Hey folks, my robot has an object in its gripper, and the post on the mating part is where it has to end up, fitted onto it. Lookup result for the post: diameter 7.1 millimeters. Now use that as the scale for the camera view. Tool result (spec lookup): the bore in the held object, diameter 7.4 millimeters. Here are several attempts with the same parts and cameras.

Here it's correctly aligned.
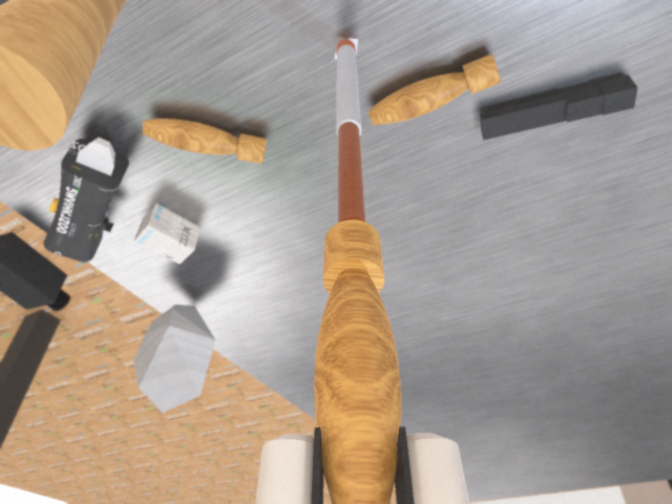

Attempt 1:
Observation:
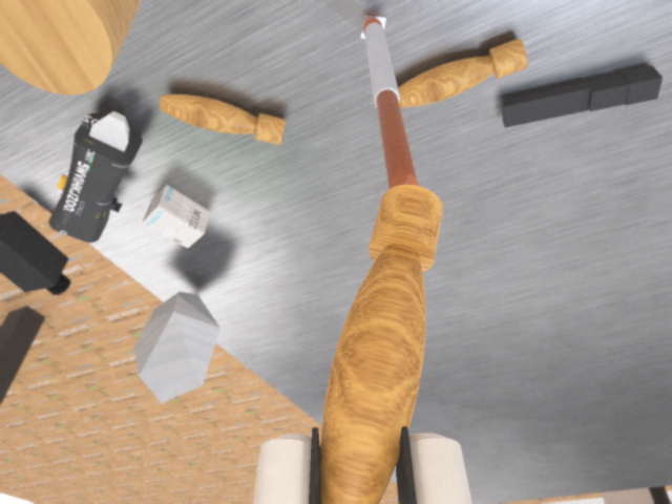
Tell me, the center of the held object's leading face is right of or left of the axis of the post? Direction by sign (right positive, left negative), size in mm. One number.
1
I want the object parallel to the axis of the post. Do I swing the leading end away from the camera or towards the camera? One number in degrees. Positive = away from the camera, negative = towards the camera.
11.5
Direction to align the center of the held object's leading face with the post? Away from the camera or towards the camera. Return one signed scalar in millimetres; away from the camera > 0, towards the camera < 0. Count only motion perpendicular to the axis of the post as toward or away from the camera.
3
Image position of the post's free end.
[403, 186]

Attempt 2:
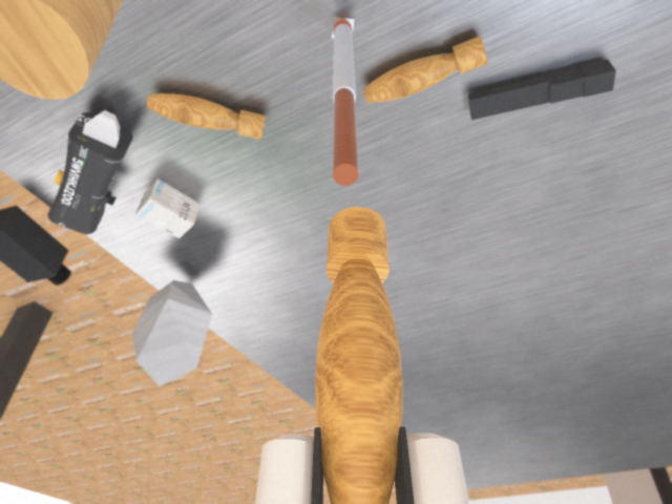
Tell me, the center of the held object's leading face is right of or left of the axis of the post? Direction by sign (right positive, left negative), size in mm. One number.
2
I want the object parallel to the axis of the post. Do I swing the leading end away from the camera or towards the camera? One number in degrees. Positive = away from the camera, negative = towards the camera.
4.5
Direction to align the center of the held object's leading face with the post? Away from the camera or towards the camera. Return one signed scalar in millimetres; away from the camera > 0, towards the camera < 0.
1
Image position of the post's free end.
[345, 174]

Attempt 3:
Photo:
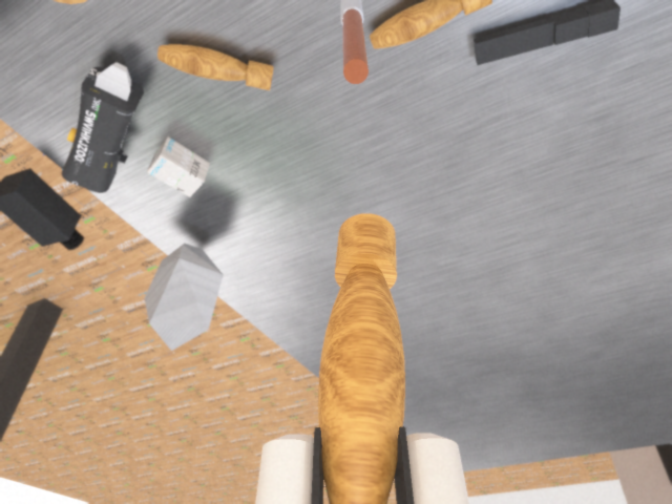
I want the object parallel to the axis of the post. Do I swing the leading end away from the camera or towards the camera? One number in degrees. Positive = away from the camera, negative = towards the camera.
2.0
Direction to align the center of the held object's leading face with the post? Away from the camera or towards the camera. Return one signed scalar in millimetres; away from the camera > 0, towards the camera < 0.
-21
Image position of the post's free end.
[355, 71]

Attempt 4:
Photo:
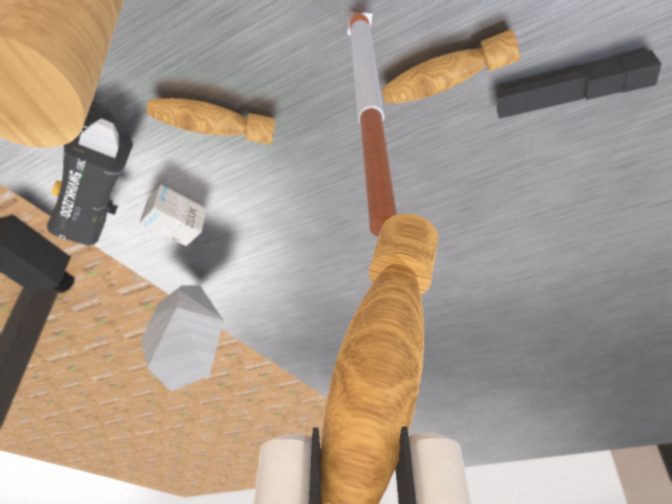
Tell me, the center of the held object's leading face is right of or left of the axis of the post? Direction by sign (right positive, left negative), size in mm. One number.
6
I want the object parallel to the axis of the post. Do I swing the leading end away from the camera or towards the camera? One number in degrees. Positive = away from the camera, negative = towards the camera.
-3.0
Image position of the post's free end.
[384, 226]

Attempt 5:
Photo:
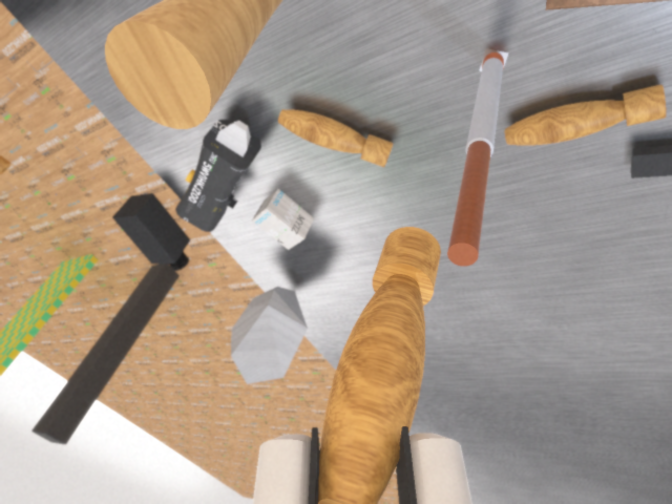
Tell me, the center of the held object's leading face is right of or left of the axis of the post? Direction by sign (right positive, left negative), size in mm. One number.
-12
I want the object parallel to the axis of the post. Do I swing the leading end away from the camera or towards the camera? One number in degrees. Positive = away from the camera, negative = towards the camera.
-0.7
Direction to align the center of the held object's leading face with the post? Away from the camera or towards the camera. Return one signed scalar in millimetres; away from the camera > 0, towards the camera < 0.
-1
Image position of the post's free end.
[462, 254]

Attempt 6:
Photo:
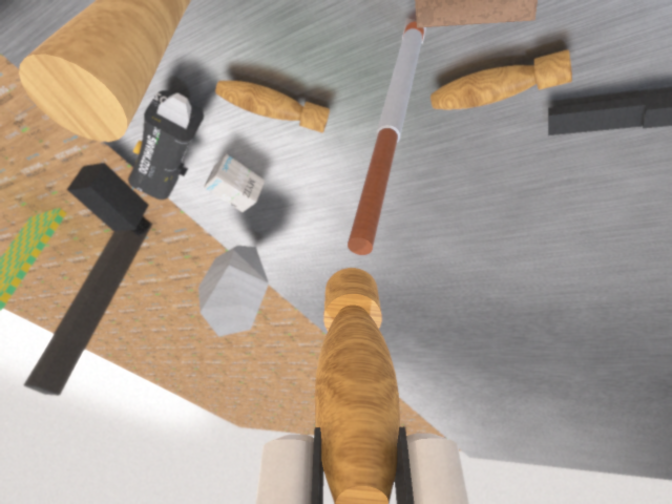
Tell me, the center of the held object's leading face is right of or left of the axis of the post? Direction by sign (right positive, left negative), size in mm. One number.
1
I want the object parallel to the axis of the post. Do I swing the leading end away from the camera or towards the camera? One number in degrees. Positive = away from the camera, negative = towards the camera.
-26.0
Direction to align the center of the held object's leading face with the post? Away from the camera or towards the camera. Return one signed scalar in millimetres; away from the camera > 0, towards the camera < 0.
-2
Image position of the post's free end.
[359, 246]

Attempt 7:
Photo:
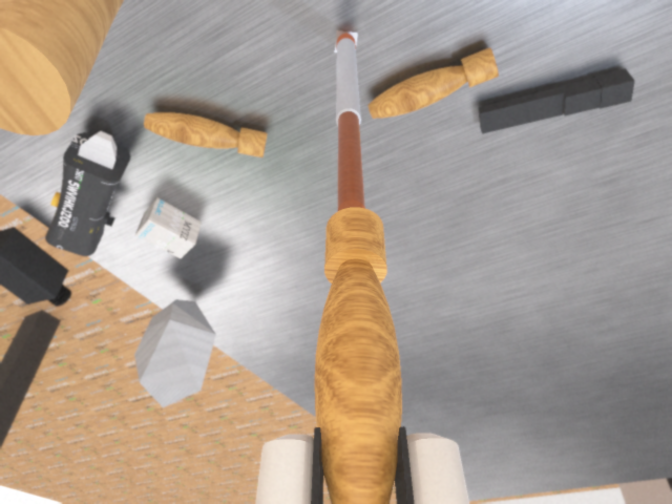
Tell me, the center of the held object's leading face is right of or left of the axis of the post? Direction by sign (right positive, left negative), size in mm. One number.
1
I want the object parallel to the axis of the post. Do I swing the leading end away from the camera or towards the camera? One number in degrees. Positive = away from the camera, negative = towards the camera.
4.7
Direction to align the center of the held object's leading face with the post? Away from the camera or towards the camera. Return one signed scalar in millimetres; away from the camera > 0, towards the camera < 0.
2
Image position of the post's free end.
[351, 211]
